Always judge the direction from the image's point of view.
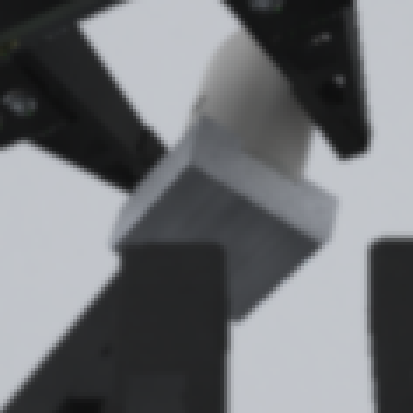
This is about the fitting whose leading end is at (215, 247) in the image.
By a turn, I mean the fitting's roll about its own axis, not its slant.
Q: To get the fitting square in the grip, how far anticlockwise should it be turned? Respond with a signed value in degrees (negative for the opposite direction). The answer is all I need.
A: -25

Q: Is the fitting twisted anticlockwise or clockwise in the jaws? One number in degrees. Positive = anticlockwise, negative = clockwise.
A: 25
